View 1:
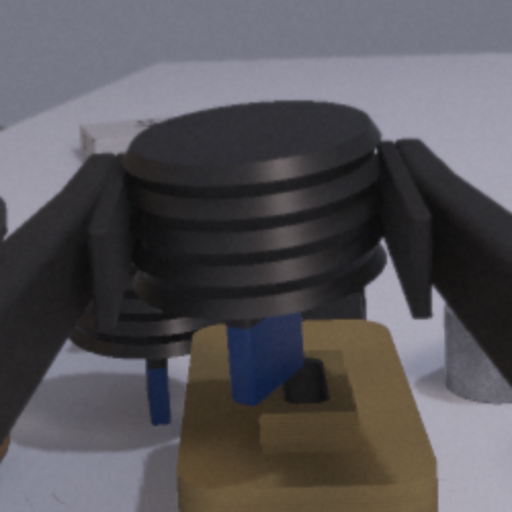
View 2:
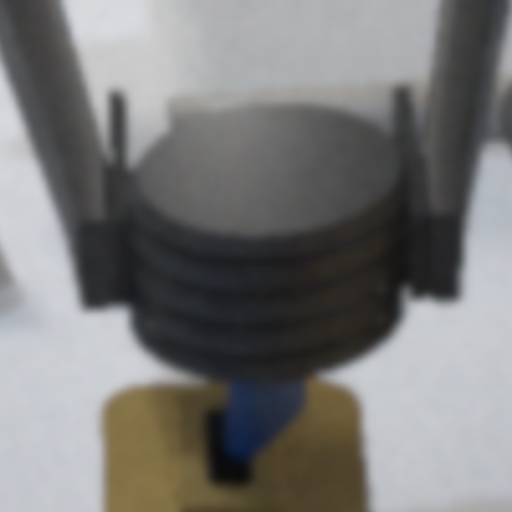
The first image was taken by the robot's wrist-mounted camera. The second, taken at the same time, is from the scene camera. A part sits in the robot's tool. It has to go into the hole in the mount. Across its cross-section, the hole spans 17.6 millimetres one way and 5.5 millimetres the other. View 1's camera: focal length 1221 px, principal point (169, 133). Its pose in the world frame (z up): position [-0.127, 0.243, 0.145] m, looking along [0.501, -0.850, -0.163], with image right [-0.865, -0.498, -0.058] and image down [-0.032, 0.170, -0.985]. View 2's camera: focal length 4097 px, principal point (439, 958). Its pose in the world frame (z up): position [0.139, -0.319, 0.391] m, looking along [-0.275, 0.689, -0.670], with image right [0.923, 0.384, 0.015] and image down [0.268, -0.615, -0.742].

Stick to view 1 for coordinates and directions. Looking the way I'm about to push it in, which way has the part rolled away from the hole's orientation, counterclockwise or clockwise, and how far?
Clockwise, 30°.

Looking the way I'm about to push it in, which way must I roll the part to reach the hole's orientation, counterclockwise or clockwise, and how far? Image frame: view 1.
Counterclockwise, 30°.

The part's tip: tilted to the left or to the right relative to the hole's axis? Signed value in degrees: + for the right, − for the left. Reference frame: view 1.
1

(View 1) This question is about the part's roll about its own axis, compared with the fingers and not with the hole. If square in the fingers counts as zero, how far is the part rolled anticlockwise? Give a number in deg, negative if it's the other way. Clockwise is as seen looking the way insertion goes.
-30

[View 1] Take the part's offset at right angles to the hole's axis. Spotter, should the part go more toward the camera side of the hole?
No

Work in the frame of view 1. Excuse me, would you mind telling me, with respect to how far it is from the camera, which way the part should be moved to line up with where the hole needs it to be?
Farther from the camera

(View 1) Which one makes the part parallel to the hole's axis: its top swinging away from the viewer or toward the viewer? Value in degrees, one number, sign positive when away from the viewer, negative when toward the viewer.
4

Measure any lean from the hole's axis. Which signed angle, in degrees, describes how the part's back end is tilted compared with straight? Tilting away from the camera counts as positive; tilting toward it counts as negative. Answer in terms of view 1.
-4°

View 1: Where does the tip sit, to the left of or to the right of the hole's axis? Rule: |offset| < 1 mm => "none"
Left
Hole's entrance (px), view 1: (304, 379)
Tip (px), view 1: (269, 382)
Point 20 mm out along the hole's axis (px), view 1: (298, 250)
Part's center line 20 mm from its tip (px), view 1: (260, 254)
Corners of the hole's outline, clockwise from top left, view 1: (283, 359), (318, 358), (326, 401), (287, 402)
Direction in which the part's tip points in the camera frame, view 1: [0.08, 0.97, 0.23]
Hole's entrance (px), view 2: (228, 446)
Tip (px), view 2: (267, 430)
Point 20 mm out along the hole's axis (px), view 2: (225, 318)
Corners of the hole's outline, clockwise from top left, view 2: (206, 409), (247, 408), (251, 485), (209, 486)
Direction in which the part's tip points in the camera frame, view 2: [-0.03, 0.79, 0.61]
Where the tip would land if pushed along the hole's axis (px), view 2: (267, 434)
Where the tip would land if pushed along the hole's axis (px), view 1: (269, 387)
